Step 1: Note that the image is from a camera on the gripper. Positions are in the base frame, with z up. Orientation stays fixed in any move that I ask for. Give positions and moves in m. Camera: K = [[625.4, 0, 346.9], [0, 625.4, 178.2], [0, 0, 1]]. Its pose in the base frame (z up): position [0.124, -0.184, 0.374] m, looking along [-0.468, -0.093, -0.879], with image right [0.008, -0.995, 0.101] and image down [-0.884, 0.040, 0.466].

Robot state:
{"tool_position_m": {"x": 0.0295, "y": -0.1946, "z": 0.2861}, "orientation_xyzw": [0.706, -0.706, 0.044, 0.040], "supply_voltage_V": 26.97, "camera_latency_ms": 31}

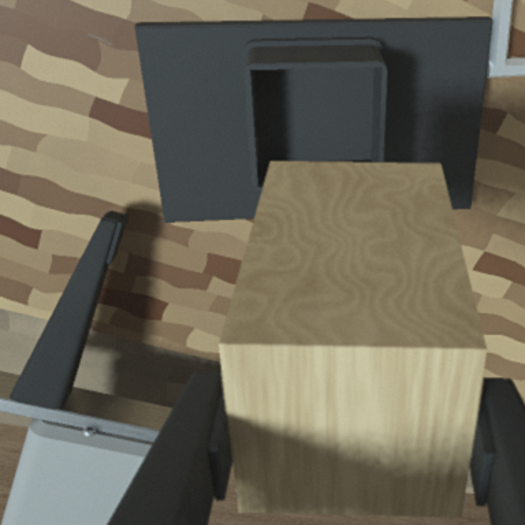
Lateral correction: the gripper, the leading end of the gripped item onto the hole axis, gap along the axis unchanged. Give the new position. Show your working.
Now at {"x": 0.0295, "y": -0.1946, "z": 0.2861}
Move by {"x": 0.0029, "y": 0.0061, "z": 0.0000}
x: 0.0295 + 0.0029 = 0.0324
y: -0.1946 + 0.0061 = -0.1885
z: 0.2861 + 0.0000 = 0.2861
=> {"x": 0.0324, "y": -0.1885, "z": 0.2861}
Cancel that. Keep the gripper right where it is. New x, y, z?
{"x": 0.0295, "y": -0.1946, "z": 0.2861}
